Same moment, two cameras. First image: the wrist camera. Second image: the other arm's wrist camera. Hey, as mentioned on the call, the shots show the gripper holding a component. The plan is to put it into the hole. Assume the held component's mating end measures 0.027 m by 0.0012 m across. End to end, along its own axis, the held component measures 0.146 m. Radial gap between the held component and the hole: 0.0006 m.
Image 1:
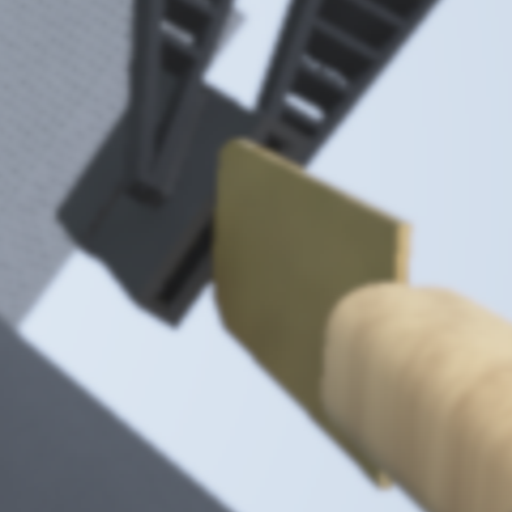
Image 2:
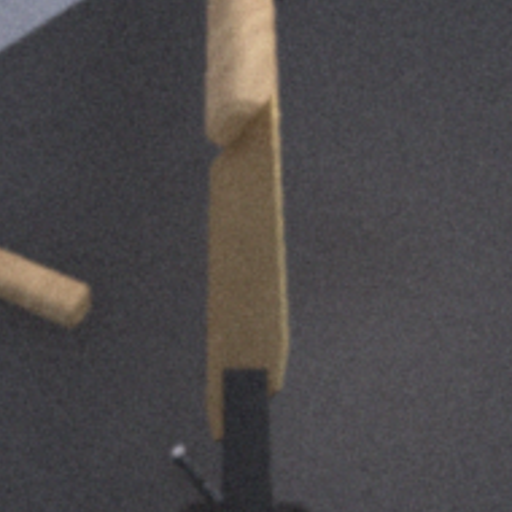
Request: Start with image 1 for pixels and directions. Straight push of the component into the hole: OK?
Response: No. Twist the component 31° clockwise, as seen from its rear end. Then slide it straight in.
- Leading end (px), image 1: [217, 224]
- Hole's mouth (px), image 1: [220, 224]
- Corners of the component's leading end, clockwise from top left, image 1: [219, 152], [224, 152], [215, 294], [211, 294]
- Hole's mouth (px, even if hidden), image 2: [244, 417]
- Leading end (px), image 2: [246, 417]
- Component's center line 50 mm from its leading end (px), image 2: [243, 203]
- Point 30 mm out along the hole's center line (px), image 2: [242, 280]
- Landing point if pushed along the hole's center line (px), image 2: [246, 418]
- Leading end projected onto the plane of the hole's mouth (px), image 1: [217, 224]
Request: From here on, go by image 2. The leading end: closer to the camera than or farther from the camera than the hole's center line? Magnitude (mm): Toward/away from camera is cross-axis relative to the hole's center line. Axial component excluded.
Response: 0 mm
